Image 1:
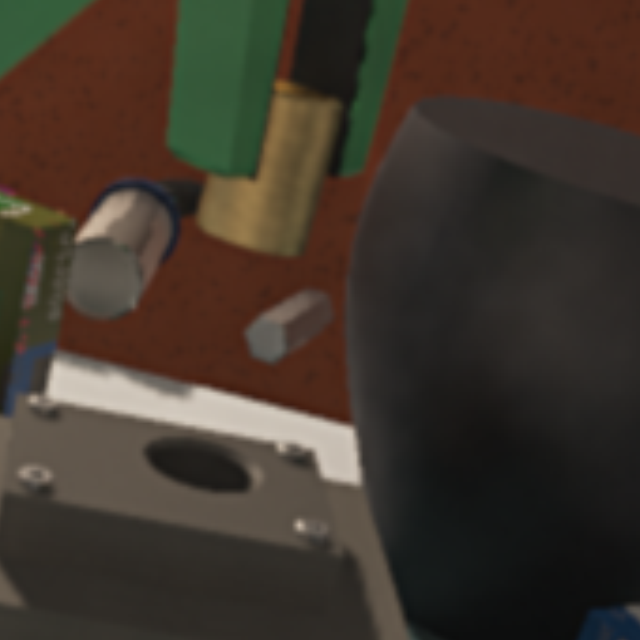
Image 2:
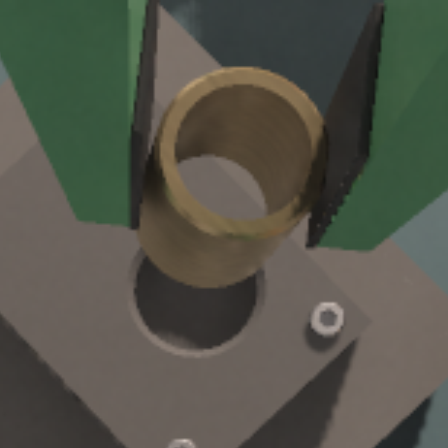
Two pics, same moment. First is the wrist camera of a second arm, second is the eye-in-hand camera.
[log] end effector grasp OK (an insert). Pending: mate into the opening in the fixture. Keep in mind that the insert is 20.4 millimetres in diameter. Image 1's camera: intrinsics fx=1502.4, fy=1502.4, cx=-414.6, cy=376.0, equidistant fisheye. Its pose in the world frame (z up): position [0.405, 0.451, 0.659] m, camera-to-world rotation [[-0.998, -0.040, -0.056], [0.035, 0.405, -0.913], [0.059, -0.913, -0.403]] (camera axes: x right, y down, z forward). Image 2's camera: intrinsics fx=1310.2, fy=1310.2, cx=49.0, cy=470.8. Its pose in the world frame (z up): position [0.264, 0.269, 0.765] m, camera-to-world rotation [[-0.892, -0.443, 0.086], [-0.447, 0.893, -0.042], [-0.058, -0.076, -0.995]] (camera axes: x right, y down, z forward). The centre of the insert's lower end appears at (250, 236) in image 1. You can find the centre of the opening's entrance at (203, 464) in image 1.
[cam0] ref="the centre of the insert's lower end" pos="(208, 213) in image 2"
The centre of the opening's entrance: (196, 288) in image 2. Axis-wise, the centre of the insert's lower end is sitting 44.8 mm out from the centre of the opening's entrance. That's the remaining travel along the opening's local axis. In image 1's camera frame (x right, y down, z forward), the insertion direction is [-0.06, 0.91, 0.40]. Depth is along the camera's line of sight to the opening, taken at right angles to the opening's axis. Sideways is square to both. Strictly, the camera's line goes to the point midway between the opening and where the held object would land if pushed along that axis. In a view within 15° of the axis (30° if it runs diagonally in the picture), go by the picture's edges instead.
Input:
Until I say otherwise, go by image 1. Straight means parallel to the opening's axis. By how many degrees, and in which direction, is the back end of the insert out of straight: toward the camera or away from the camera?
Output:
4°, away from the camera
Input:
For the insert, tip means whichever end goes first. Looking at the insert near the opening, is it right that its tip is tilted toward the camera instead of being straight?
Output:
Yes
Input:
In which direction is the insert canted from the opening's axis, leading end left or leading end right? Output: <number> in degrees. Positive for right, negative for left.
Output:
-3
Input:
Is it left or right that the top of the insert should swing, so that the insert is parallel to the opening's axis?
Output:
left
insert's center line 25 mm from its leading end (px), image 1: (285, 100)
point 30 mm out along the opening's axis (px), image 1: (238, 314)
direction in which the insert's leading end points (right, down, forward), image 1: [-0.14, 0.92, 0.37]
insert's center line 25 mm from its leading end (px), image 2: (240, 157)
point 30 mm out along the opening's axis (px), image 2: (206, 244)
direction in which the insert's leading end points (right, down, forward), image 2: [-0.03, 0.06, 1.00]
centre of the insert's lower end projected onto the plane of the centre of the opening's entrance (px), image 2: (191, 285)
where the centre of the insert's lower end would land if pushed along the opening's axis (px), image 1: (199, 463)
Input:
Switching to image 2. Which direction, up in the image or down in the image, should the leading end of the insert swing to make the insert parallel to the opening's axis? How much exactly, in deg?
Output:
down, 1 degree
